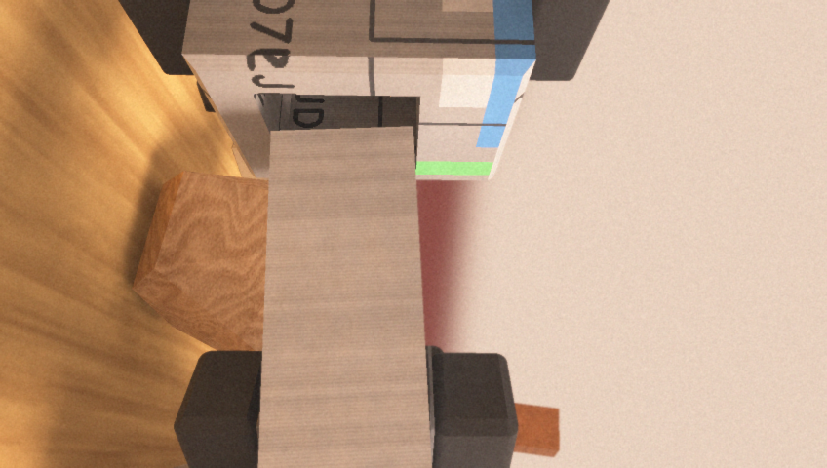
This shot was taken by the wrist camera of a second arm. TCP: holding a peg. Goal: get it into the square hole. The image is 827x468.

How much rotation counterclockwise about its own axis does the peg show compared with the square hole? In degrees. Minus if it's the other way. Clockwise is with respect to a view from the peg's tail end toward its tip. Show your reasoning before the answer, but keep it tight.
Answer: Across its tip, its midline runs from [284, 162] to [411, 158]
Matched to the square hole, that would run from [284, 162] to [411, 158]
So it's rolled about 0°
So: 0
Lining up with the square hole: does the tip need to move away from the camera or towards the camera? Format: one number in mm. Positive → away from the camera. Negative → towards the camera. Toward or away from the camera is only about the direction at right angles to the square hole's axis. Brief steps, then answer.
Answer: Tip at [348, 160], square hole at [344, 136]
Gap along the axis ≈ 3.6 mm
Pushed straight in, it lands at [349, 144]
Its miss has a component of 7.7 px away from the camera
Scale that way ≈ 2.47 px/mm
Offset = 7.7 / 2.47 = 3.1 mm
So: -3.1
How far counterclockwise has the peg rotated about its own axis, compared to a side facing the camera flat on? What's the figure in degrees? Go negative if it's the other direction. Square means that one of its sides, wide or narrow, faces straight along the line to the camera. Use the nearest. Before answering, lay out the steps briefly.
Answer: Across its tip, its midline runs from [284, 162] to [411, 158]
Square to the camera, that would run from [283, 160] to [411, 160]
So it's rolled about 5° counterclockwise
So: 5
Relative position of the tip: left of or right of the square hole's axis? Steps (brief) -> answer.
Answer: Tip at [348, 160], square hole at [344, 136]
Gap along the axis ≈ 3.6 mm
Pushed straight in, it lands at [349, 144]
Its miss has a component of 5.0 px right
Scale that way ≈ 5.19 px/mm
Offset = 5.0 / 5.19 = 1.0 mm
So: Right
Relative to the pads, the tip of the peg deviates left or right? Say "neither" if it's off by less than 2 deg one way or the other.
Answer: Left
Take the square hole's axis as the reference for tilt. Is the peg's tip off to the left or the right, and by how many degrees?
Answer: The left, 3°
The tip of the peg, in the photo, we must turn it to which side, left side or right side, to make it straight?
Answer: right
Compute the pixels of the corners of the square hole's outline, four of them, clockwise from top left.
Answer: [252, 93], [420, 96], [416, 169], [284, 167]
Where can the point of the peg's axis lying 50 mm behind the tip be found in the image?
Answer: [351, 431]
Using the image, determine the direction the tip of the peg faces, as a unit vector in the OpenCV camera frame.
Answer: [-0.05, -0.94, 0.33]
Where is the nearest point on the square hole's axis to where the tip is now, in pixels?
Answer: [343, 152]
